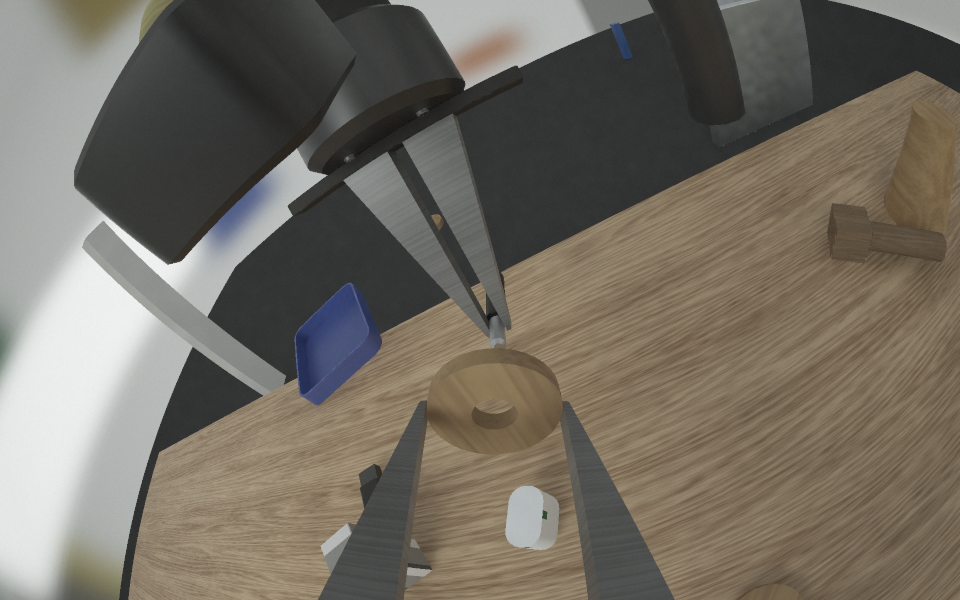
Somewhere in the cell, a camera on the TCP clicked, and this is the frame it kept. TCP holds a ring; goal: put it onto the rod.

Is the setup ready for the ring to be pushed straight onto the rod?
Yes. It's lined up and straight, so slide it straight on.
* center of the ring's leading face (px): (494, 399)
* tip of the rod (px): (498, 346)
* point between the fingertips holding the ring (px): (494, 407)
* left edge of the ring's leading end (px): (429, 400)
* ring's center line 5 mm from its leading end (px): (494, 409)
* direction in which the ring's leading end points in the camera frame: [0.02, -0.51, 0.86]
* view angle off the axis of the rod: 38°
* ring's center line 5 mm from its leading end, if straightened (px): (494, 409)
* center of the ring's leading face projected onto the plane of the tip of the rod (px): (492, 348)
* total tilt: 0°
